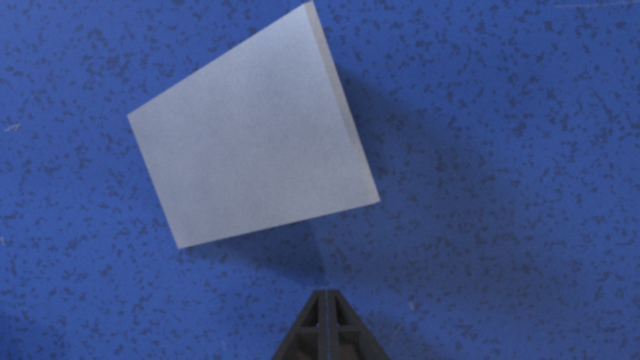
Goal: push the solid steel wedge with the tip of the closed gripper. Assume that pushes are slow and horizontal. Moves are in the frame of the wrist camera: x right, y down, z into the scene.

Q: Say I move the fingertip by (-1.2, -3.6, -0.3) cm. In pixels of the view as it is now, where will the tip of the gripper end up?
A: (284, 179)

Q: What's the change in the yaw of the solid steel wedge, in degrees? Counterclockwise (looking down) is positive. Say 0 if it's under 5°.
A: 0

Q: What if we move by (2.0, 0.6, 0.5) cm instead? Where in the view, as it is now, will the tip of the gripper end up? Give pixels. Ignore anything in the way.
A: (389, 315)
